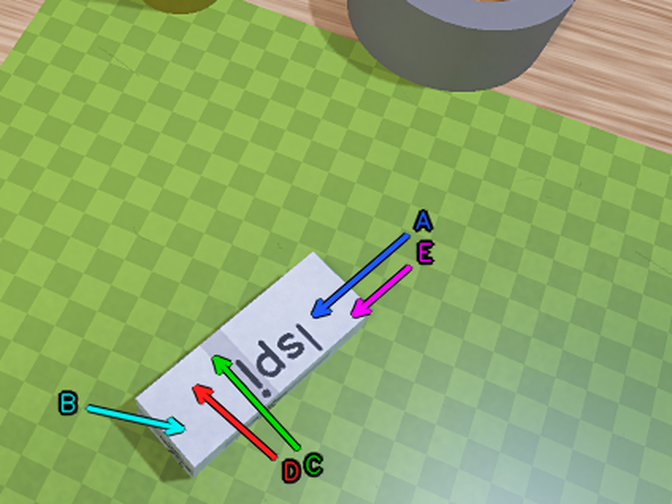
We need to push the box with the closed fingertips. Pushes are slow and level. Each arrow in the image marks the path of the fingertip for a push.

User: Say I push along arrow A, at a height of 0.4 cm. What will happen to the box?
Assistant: It slides along with almost no turn.
